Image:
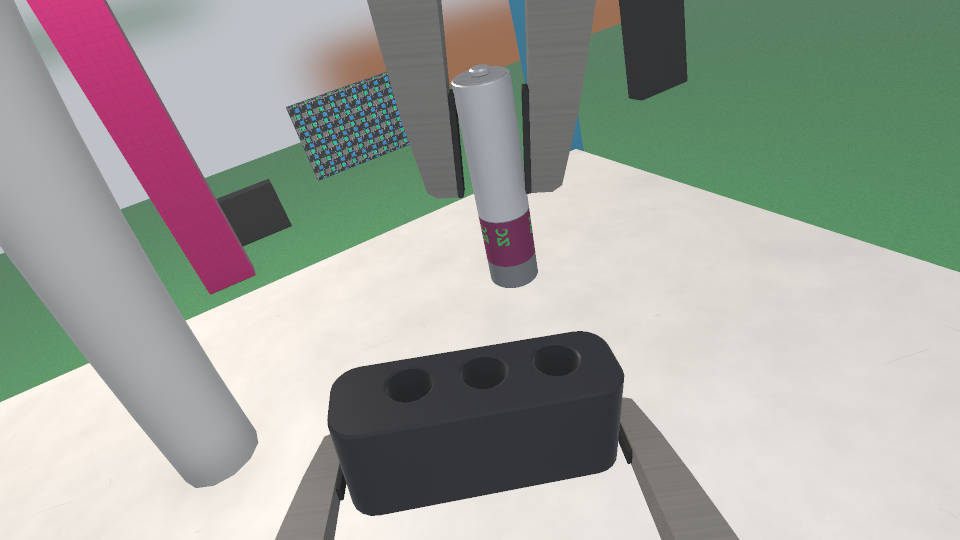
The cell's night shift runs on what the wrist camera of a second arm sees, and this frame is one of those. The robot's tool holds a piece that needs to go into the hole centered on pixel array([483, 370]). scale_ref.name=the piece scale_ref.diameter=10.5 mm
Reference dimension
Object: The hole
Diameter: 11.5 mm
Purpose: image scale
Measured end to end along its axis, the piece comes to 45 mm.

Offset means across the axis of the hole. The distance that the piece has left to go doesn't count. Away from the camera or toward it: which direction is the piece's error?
Away from the camera.

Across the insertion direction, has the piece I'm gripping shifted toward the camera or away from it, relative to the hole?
It has shifted away from the camera.

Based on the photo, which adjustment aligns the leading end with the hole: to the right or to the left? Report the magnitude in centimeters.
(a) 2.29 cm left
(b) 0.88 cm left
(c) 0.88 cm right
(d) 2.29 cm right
b

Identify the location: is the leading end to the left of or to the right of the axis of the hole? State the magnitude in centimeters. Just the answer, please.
right, 0.88 cm

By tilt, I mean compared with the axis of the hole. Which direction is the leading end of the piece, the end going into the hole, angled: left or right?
right

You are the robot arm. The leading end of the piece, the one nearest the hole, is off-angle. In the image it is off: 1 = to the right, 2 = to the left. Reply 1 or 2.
1

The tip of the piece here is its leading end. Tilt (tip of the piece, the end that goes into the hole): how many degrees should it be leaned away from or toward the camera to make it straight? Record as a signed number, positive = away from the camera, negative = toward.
-3°

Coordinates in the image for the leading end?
[514, 274]

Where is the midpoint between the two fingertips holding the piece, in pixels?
[494, 191]

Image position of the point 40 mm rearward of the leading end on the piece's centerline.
[484, 97]

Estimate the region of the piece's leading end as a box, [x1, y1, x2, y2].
[492, 261, 536, 288]

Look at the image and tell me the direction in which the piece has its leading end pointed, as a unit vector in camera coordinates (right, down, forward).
[0.17, 0.80, 0.57]

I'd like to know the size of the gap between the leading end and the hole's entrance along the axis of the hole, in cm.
2.63 cm

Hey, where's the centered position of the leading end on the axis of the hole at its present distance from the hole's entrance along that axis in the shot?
[475, 281]

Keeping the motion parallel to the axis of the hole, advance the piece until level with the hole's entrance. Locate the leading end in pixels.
[518, 363]

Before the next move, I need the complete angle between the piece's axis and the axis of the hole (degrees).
7°
